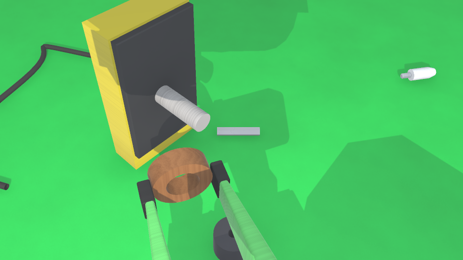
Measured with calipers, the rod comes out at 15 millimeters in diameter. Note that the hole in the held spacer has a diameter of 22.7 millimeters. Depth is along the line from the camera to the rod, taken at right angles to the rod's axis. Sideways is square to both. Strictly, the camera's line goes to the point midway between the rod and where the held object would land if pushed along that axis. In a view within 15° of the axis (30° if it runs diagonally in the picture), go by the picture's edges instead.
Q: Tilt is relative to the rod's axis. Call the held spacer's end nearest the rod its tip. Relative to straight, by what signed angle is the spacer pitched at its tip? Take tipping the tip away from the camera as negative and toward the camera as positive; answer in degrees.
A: -13°
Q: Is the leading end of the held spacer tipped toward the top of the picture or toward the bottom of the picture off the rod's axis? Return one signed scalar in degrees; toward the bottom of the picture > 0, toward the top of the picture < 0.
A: -24
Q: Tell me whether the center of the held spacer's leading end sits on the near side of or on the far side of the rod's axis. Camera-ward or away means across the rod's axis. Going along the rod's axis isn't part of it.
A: Near side
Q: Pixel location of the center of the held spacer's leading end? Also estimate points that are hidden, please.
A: (177,167)
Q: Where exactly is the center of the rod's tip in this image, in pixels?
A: (202,122)
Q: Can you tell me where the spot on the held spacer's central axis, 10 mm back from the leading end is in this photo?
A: (181,179)
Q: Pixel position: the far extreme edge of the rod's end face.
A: (206,126)
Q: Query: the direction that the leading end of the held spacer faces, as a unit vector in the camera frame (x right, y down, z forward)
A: [-0.35, -0.71, 0.61]
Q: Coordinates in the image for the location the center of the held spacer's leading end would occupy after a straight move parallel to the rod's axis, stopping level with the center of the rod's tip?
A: (166,159)
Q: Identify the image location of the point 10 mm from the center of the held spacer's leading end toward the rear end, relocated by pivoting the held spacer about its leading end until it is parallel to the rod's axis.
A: (187,175)
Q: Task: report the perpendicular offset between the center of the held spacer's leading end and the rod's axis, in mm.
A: 36.6 mm
